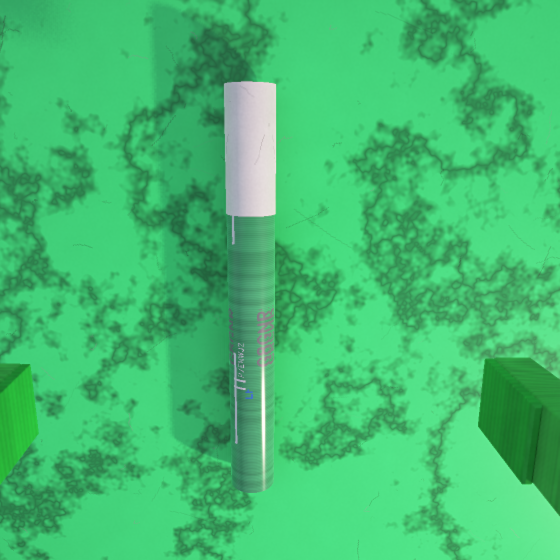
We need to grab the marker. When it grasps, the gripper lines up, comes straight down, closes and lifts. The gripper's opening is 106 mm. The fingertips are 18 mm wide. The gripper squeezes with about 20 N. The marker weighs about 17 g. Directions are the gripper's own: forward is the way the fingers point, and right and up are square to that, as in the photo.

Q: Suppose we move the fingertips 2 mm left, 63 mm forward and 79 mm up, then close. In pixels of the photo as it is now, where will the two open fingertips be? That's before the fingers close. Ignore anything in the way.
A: (82, 73) and (419, 76)

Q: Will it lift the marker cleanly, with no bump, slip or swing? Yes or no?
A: Yes

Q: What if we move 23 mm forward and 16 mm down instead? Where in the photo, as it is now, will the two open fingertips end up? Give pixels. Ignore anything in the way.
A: (74, 414) and (444, 409)

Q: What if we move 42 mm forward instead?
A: (90, 335) and (427, 332)

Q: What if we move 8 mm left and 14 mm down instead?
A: (8, 451) and (443, 444)
